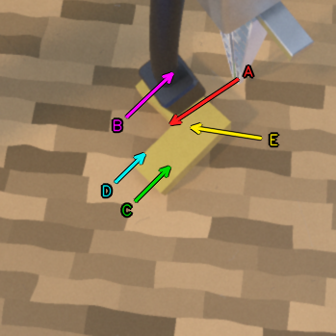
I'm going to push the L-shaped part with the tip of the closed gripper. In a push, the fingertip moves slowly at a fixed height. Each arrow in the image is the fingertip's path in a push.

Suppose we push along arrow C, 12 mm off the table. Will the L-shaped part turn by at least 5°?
Yes.
